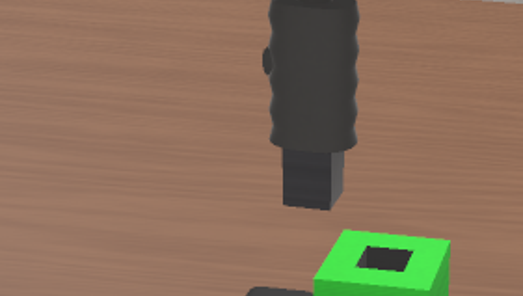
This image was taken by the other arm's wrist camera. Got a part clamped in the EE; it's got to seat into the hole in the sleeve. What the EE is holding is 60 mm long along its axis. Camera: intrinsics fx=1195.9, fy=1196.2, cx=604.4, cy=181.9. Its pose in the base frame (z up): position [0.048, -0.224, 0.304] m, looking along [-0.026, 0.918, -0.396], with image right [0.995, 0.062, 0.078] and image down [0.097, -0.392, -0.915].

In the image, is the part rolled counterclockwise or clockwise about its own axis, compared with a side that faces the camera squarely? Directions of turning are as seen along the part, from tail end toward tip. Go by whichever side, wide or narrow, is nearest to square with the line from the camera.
clockwise
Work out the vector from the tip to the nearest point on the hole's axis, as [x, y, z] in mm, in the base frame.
[8.9, 0.7, 0.0]
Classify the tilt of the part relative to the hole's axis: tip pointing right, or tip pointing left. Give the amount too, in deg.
left, 1.0°
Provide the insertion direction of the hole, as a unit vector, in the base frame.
[0.00, -0.01, -1.00]
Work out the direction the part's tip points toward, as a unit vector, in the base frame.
[-0.02, -0.02, -1.00]
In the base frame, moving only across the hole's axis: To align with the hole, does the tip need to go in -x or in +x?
+x
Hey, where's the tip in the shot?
(313, 199)
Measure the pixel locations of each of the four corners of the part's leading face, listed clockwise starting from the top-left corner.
(297, 187), (343, 193), (330, 211), (282, 206)
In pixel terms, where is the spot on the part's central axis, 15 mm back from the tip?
(314, 84)
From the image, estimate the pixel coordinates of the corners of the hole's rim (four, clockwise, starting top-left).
(366, 245), (414, 250), (403, 272), (354, 267)
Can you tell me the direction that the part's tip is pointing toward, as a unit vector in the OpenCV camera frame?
[-0.10, 0.92, 0.38]
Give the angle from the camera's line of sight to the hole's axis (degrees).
63.1°
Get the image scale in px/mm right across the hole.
8.0
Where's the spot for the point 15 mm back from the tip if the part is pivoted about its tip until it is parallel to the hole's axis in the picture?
(311, 84)
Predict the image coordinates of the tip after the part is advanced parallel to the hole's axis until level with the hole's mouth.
(314, 254)
